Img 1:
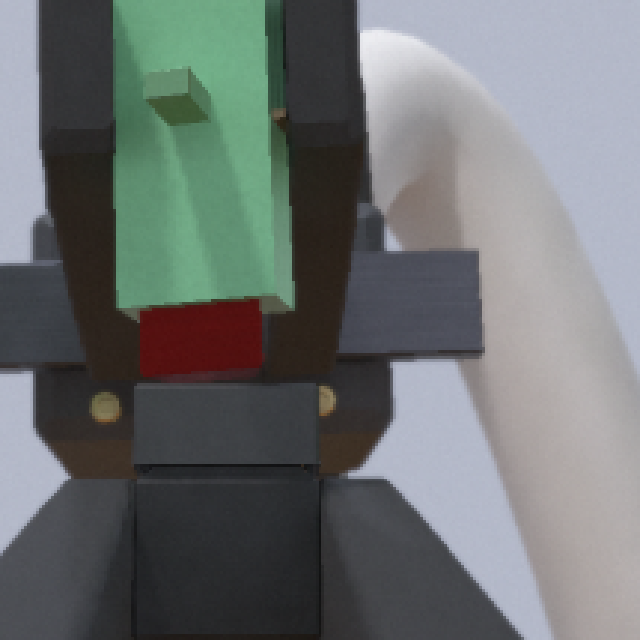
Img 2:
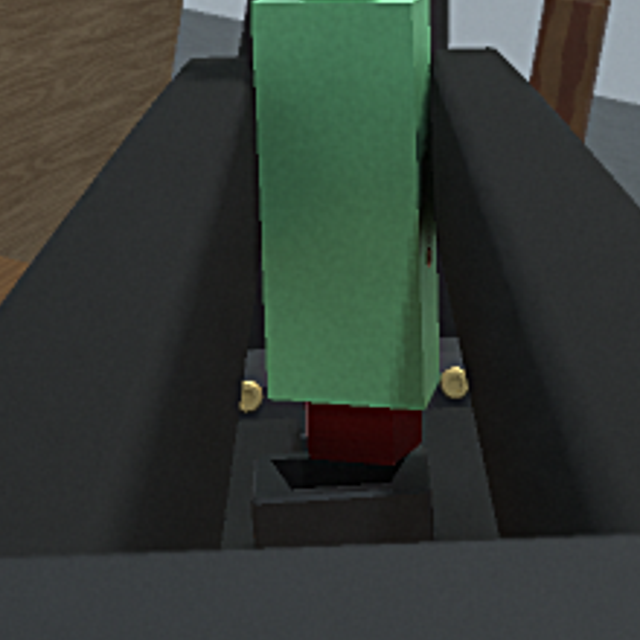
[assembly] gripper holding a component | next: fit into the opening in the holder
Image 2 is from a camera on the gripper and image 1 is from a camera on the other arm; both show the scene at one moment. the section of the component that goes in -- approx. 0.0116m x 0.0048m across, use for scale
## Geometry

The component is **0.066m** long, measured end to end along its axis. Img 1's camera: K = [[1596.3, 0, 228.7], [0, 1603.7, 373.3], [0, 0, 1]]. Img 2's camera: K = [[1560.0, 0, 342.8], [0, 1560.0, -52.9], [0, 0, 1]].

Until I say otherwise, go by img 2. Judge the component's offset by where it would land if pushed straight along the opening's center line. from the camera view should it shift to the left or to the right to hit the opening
to the left
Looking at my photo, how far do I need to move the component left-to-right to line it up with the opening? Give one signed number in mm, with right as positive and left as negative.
-1.7 mm
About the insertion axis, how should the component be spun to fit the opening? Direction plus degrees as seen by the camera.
CCW 15°
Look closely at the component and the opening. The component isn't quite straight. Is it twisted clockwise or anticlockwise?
clockwise
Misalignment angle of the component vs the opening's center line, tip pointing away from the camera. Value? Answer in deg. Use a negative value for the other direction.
-1
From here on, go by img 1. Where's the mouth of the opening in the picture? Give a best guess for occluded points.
[226, 393]
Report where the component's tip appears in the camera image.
[208, 376]
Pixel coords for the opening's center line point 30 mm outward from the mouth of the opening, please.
[226, 87]
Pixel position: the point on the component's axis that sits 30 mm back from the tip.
[199, 67]
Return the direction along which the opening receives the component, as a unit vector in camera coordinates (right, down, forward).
[0.00, 0.98, -0.21]
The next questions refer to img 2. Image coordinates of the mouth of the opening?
[340, 470]
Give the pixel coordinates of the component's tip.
[357, 451]
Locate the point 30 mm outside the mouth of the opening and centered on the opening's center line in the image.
[319, 165]
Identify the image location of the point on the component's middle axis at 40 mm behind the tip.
[342, 39]
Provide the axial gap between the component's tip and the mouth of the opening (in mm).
1.4 mm
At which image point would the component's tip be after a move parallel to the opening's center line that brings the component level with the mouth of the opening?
[358, 465]
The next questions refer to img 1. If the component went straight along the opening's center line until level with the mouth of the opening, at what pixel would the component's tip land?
[208, 391]
